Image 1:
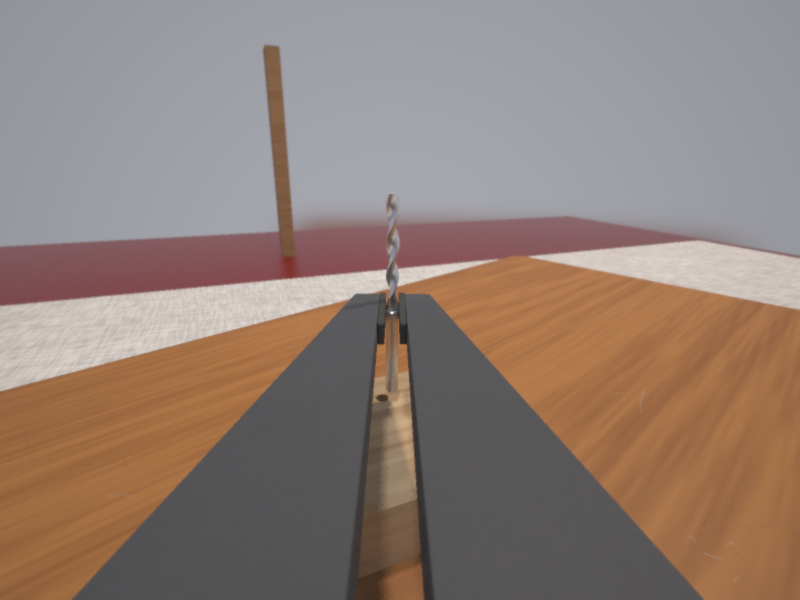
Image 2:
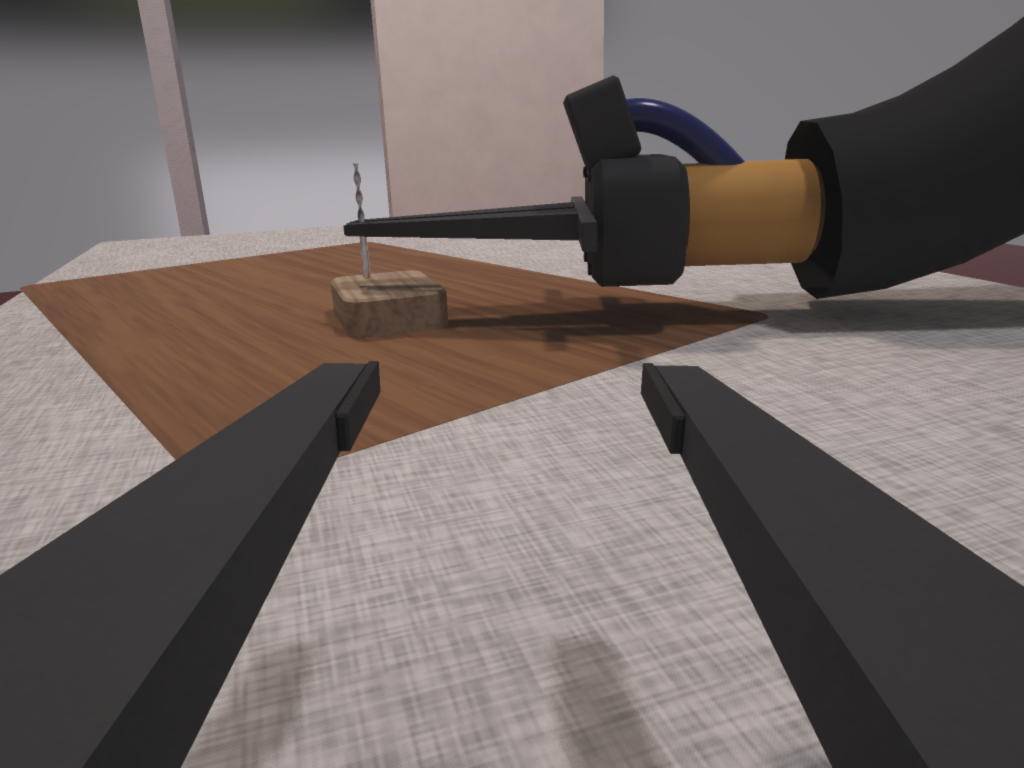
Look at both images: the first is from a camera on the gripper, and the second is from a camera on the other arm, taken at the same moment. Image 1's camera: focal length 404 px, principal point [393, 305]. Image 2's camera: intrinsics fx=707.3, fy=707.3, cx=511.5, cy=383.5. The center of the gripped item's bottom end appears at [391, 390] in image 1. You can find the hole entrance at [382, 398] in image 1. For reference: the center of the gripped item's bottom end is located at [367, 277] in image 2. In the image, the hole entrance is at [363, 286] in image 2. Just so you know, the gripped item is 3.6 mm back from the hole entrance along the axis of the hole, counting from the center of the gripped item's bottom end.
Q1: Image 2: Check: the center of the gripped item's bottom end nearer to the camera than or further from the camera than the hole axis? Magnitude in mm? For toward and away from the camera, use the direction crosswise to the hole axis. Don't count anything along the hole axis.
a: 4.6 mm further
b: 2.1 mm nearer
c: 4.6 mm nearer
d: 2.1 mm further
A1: d

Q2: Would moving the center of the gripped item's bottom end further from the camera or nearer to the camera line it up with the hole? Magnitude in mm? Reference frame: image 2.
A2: 2.1 mm nearer

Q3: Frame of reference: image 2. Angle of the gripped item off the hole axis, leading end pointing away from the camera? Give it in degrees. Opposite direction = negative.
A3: 0.1

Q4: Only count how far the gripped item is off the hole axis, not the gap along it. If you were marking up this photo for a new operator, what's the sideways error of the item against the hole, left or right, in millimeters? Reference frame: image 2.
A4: Right, 2.3 mm

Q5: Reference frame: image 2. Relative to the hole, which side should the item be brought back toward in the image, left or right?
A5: Left
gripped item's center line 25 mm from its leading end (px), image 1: [392, 303]
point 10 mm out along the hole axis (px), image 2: [361, 265]
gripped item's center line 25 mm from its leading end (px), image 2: [361, 224]
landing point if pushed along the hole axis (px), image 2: [368, 285]
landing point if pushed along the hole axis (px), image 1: [391, 401]

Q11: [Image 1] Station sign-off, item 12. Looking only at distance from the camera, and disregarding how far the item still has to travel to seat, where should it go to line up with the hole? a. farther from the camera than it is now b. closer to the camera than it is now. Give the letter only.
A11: a
